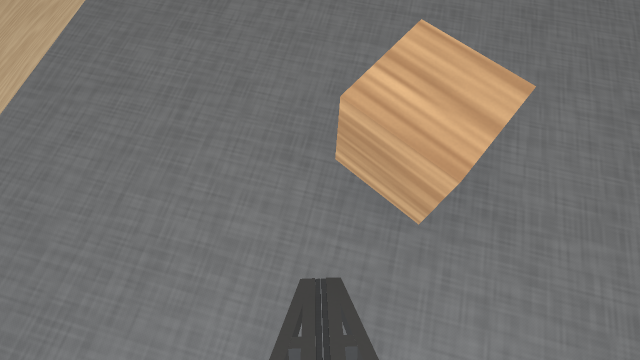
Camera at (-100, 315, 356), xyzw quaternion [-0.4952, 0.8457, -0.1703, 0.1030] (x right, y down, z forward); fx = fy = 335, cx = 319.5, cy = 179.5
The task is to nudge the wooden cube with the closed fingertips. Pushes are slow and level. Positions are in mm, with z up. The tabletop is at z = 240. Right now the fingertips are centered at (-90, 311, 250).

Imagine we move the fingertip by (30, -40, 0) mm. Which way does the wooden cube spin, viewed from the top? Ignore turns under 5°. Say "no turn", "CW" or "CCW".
CW

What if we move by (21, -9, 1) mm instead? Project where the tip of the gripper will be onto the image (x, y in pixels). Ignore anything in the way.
(314, 211)

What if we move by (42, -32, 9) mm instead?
(341, 119)

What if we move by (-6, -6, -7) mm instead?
(345, 292)
